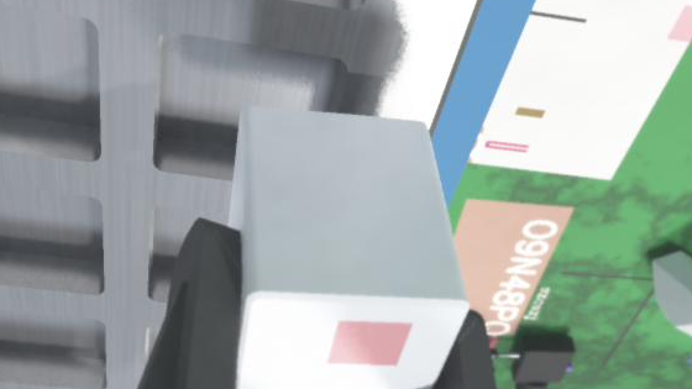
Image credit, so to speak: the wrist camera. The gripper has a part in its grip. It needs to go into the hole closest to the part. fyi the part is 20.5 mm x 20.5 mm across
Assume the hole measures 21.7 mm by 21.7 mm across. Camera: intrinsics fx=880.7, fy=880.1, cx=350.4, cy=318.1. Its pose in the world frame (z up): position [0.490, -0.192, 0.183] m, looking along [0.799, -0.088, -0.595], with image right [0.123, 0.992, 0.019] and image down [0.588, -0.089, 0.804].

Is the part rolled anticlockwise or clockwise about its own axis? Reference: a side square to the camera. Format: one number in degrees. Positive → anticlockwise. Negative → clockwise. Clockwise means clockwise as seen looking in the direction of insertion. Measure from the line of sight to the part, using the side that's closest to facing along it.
-14

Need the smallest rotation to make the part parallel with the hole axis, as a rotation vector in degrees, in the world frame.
[5, 1, 0]

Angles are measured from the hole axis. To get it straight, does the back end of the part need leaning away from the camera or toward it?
Away from the camera

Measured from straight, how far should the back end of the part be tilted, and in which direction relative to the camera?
2°, away from the camera

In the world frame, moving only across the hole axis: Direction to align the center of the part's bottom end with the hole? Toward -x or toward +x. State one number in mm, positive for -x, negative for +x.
1.9

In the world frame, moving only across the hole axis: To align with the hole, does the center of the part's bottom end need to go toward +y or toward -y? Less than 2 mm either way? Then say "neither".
-y

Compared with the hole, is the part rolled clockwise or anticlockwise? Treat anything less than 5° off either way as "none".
none

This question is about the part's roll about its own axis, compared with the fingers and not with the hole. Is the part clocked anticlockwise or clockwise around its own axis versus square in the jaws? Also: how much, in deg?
18° anticlockwise

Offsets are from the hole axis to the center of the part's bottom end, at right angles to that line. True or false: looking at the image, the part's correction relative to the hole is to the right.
False

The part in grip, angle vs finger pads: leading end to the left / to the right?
Left

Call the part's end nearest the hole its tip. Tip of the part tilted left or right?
Left

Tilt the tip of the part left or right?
Right

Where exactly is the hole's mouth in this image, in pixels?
(245, 118)

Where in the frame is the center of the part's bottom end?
(322, 181)

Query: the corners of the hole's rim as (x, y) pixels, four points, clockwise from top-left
(157, 29), (350, 60), (317, 192), (152, 170)

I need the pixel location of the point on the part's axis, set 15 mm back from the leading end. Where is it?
(333, 279)

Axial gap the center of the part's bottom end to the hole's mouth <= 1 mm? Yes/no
No

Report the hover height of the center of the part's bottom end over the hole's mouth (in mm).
10.1

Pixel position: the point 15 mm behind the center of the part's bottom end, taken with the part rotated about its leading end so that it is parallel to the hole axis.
(322, 281)

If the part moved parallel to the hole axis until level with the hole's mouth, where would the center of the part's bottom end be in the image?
(322, 122)
